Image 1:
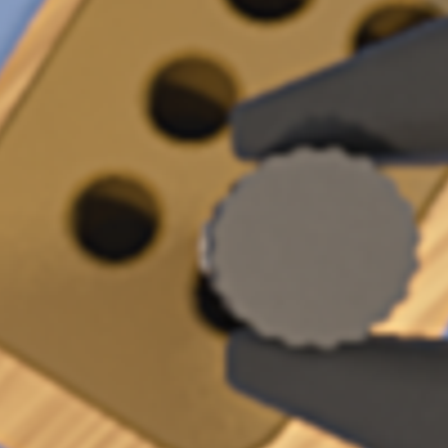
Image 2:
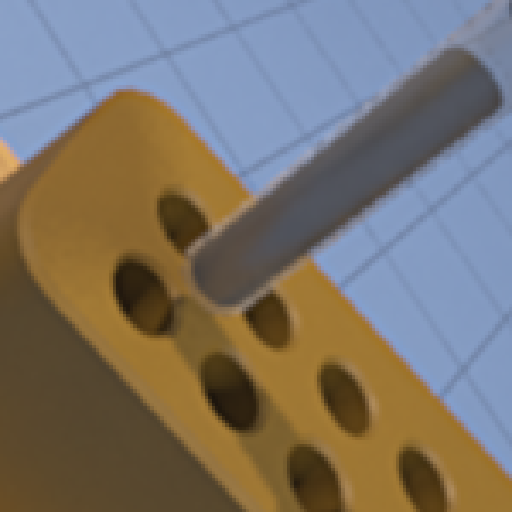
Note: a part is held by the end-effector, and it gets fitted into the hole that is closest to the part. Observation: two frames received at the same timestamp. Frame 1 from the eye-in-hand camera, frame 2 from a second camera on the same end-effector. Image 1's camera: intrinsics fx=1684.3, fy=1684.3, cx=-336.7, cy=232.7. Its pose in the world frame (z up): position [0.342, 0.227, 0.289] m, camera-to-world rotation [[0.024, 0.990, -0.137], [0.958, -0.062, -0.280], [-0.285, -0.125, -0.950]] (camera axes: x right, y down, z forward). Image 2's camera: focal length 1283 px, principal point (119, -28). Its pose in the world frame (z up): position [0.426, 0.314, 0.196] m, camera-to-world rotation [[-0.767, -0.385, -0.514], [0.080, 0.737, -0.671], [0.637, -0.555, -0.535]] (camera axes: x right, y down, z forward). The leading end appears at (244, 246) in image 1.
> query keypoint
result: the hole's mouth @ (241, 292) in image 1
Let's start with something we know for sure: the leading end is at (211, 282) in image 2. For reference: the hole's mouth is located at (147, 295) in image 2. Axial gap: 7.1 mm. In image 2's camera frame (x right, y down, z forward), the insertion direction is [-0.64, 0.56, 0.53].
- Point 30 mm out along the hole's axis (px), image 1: (254, 264)
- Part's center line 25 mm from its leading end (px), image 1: (257, 246)
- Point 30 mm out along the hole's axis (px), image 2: (319, 183)
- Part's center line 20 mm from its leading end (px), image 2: (313, 203)
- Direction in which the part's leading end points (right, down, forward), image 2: [-0.54, 0.60, 0.59]
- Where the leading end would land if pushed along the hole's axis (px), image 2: (174, 305)
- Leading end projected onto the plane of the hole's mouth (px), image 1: (241, 253)

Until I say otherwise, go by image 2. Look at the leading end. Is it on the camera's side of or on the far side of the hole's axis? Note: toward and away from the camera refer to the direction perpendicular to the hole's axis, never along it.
Far side

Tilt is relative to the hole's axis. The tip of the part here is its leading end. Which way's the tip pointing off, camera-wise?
Away from the camera.

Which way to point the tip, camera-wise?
Toward the camera.

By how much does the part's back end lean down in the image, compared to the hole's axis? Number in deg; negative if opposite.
-4

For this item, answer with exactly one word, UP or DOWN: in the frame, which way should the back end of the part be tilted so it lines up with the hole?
DOWN
